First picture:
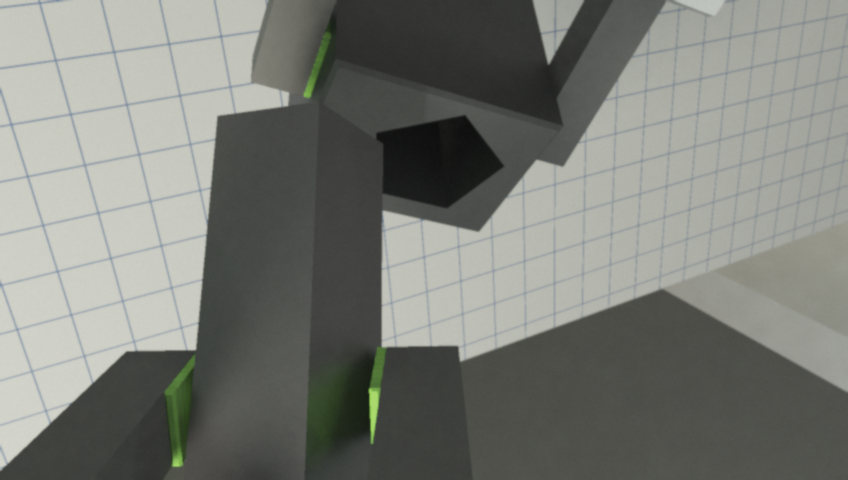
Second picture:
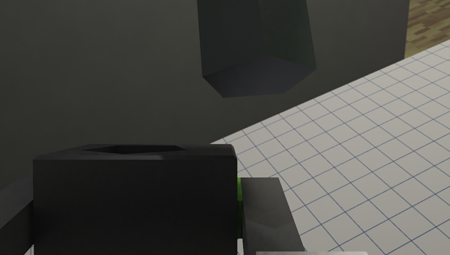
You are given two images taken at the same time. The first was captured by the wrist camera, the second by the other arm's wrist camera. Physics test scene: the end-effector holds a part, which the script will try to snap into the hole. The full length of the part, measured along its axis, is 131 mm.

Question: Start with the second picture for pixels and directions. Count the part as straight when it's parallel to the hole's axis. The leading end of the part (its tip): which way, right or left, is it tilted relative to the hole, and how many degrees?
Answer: Right, 3.3°
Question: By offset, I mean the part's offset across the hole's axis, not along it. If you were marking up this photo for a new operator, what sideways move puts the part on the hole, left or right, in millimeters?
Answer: Left, 40 mm
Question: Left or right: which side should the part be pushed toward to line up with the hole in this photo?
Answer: left
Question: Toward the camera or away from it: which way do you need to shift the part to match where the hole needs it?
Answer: Away
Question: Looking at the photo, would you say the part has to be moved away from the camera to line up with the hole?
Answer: Yes
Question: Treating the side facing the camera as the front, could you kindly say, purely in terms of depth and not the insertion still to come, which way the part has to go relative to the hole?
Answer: Toward the back
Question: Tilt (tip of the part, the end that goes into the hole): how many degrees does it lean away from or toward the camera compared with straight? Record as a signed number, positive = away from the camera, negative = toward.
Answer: -17.1°
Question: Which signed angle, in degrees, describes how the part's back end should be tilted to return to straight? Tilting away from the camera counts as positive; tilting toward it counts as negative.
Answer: -17.1°
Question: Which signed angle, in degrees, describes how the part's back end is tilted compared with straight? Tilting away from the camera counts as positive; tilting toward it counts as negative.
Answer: +17.1°
